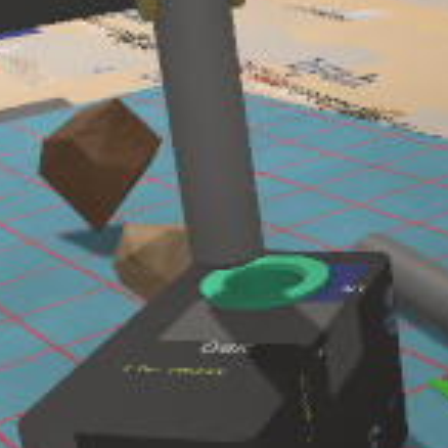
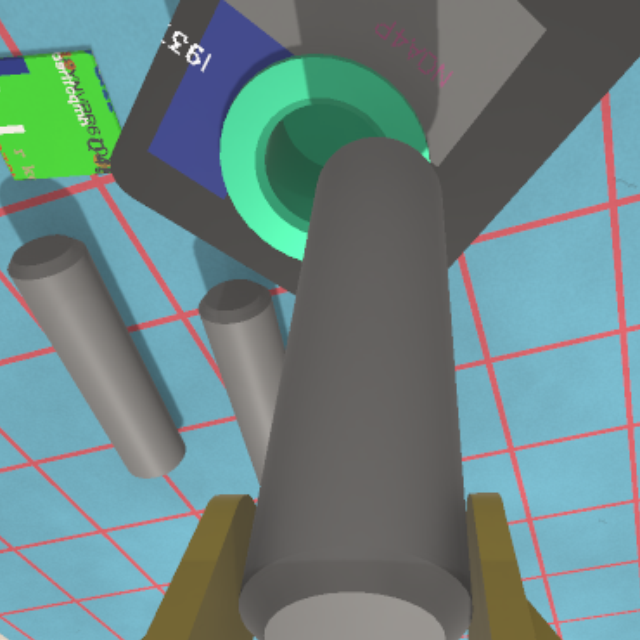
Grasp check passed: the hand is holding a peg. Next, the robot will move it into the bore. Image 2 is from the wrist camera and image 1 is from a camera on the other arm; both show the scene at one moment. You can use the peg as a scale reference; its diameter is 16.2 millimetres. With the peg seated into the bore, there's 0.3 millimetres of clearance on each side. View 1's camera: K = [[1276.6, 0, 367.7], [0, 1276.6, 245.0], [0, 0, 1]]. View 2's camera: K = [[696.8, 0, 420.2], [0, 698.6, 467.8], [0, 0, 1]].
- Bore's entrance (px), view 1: [265, 278]
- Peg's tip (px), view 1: [228, 259]
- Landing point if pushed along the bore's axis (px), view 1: [232, 286]
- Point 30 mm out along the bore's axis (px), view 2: [304, 299]
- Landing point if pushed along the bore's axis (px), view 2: [380, 172]
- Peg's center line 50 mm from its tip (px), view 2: [364, 482]
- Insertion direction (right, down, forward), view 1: [0.10, 0.94, 0.34]
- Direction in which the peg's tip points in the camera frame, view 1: [0.10, 0.94, 0.34]
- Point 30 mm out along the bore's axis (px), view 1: [246, 148]

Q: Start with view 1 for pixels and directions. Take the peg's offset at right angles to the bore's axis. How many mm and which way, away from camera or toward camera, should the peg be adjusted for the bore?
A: 1.6 mm away from the camera.

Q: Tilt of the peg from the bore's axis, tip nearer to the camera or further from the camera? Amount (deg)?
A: 0.0 degrees
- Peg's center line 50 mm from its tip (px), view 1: [194, 31]
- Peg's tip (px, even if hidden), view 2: [379, 194]
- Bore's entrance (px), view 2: [326, 173]

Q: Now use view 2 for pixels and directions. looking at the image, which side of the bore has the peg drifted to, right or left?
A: right

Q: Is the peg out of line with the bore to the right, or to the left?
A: right
